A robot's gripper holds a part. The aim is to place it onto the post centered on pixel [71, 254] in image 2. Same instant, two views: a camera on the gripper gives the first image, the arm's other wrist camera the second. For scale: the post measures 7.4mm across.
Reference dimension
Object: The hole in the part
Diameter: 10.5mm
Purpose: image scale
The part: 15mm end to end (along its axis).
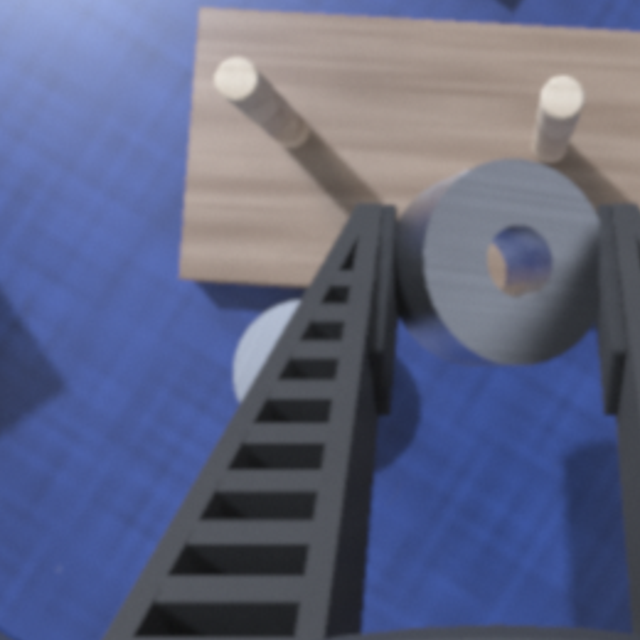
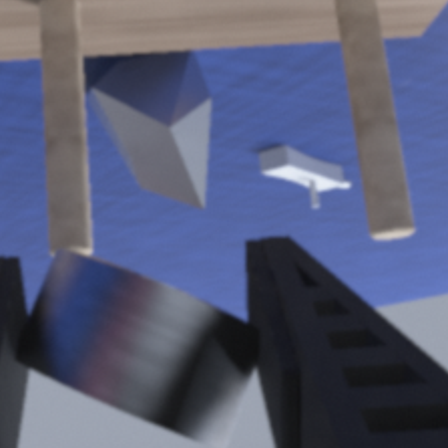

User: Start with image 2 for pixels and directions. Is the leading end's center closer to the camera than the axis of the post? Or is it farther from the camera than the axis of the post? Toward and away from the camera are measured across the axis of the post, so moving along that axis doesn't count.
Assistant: closer
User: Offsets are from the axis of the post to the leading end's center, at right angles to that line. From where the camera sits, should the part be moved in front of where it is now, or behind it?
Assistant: behind
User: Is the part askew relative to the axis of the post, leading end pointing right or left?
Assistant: right
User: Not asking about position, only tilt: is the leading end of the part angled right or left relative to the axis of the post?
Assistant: right
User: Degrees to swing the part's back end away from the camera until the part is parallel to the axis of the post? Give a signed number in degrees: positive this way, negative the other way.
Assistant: -4
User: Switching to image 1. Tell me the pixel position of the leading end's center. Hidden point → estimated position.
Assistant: [475, 270]
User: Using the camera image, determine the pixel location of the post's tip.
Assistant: [563, 97]
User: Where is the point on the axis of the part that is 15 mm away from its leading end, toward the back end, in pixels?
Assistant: [520, 261]
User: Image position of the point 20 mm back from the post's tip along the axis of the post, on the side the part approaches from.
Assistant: [571, 68]
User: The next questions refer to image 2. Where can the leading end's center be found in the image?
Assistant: [159, 292]
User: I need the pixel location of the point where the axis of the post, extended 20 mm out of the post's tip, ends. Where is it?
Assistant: [76, 376]
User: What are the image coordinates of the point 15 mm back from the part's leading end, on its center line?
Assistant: [116, 401]
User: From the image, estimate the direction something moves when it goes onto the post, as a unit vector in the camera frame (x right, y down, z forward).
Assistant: [-0.06, -0.96, 0.29]
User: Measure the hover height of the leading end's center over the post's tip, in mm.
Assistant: 11.6 mm
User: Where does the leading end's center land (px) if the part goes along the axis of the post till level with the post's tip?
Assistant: [153, 207]
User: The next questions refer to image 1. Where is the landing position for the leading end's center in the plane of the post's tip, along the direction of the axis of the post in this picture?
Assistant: [477, 274]
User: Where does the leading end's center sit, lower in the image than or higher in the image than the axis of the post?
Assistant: lower
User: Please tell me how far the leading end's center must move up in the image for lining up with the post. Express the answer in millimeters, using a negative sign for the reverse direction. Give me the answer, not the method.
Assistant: 29.7
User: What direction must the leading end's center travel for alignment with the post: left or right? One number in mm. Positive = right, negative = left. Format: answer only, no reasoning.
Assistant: 14.4
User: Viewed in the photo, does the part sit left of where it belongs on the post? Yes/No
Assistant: Yes
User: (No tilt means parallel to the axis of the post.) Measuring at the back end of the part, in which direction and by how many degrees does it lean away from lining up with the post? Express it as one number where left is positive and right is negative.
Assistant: -26°
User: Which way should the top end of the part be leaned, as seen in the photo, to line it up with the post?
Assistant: Left
